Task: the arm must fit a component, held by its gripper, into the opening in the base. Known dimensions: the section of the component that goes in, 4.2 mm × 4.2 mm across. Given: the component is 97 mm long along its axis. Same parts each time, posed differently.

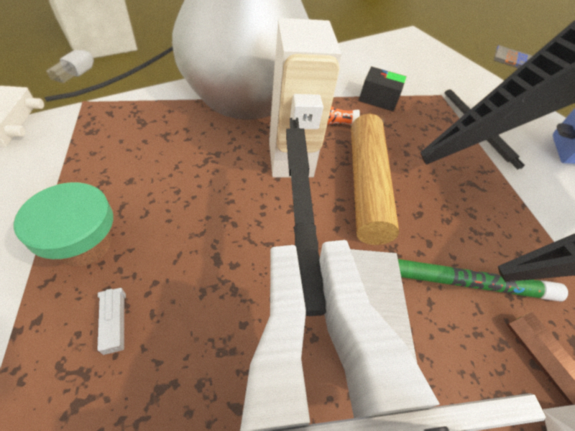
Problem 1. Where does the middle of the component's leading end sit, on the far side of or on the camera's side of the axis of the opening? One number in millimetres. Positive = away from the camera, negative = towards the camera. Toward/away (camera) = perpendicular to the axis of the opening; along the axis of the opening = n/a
-1.9

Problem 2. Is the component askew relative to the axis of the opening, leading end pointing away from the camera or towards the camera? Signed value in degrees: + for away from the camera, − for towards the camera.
1

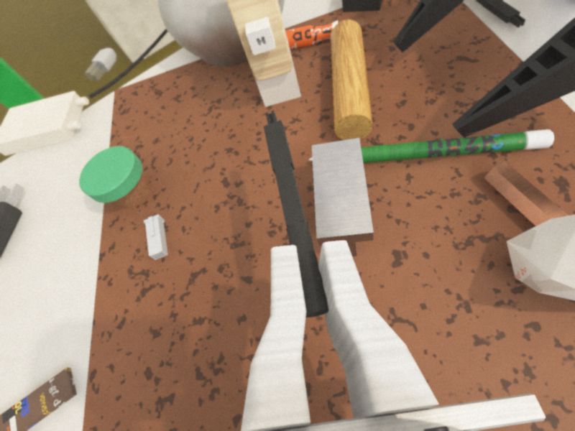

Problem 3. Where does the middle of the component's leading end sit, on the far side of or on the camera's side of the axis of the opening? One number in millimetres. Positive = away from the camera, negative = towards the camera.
0.5

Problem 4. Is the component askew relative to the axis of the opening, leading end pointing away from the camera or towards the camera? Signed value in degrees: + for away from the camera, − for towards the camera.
2

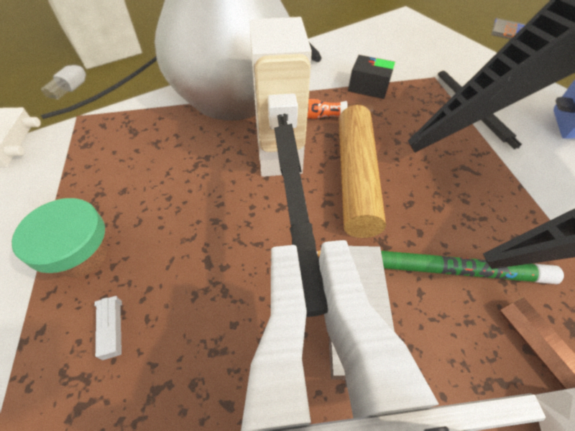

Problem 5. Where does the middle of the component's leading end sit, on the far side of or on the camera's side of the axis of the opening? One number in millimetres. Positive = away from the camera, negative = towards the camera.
-3.8

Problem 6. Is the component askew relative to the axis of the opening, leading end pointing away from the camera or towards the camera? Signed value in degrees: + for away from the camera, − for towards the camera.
0
